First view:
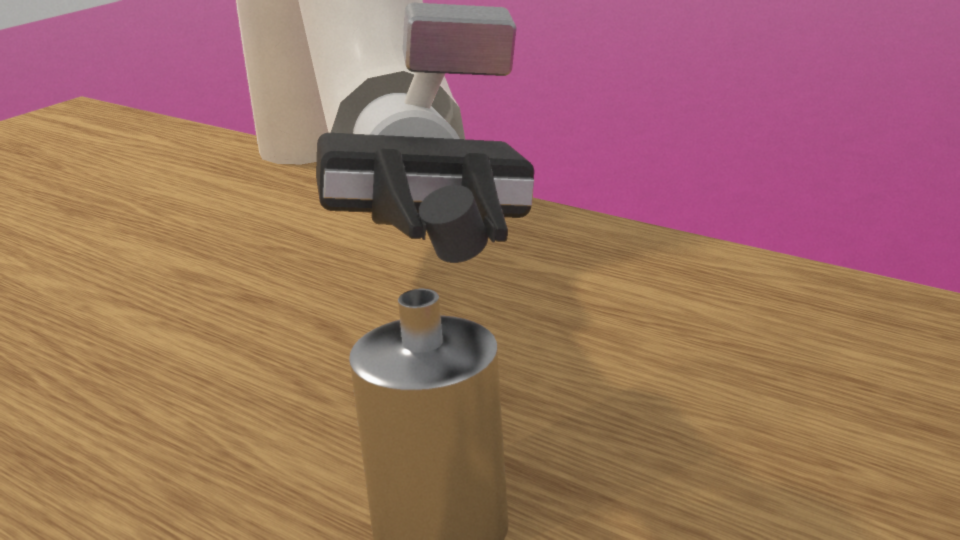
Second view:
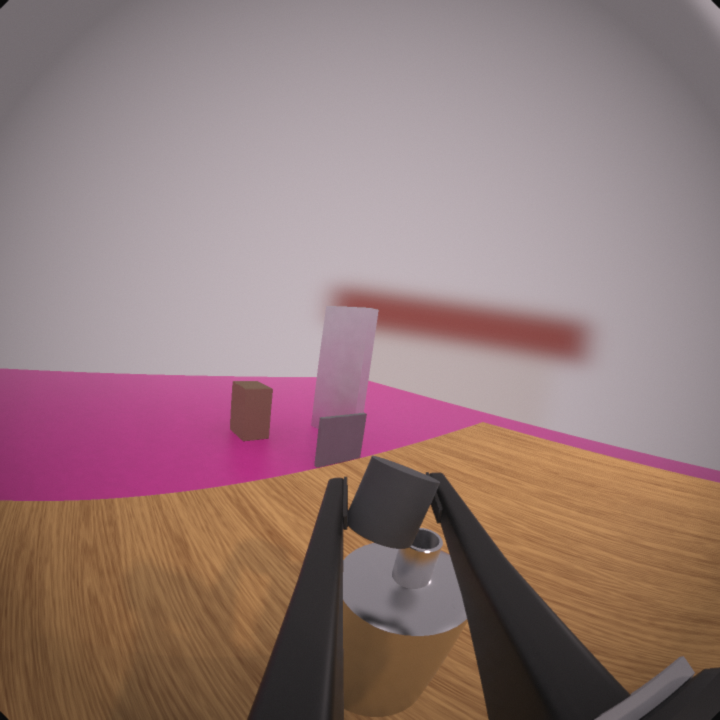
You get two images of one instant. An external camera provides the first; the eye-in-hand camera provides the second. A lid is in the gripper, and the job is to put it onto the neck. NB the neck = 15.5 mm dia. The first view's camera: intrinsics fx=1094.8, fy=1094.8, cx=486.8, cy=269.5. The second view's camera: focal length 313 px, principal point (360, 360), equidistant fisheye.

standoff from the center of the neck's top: 13.0 mm
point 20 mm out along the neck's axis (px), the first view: (413, 249)
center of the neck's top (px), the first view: (418, 297)
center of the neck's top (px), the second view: (422, 538)
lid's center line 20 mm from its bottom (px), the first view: (446, 205)
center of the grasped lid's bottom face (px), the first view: (461, 243)
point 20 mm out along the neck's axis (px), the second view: (435, 492)
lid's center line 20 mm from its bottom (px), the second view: (404, 472)
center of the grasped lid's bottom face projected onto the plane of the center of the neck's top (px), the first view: (464, 274)
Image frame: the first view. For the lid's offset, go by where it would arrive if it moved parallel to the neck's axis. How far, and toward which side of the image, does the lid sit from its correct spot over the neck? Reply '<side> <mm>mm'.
right 18.4mm
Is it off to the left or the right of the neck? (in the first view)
right
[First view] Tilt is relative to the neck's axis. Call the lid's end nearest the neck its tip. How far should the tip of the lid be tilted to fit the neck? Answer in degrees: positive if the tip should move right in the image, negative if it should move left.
-13.8°
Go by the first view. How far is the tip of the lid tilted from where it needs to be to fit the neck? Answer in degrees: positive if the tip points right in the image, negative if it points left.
+13.8°
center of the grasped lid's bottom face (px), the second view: (377, 532)
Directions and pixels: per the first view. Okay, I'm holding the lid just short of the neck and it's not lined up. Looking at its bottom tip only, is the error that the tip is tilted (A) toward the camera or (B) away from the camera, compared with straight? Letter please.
B
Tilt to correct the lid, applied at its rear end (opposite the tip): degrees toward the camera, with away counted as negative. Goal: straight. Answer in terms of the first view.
-16.5°
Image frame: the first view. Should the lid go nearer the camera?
Yes
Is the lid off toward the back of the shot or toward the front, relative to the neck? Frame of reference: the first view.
Toward the back
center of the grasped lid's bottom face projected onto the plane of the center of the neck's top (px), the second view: (371, 563)
